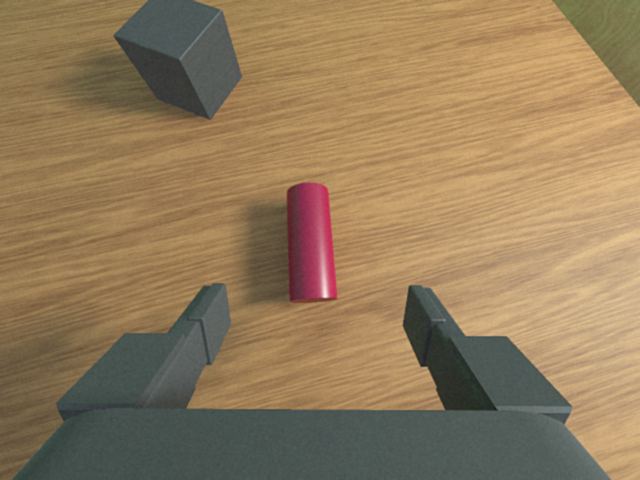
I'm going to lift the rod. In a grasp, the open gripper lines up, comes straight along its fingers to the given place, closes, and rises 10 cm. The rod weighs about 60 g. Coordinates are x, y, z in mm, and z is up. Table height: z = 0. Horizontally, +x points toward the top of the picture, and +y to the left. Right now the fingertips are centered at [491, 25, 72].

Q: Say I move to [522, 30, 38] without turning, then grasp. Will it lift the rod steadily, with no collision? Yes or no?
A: No

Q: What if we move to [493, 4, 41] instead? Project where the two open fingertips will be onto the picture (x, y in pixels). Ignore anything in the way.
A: [281, 305] and [422, 307]

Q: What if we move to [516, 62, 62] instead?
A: [169, 259] and [324, 260]

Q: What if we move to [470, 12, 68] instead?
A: [254, 353] and [436, 355]
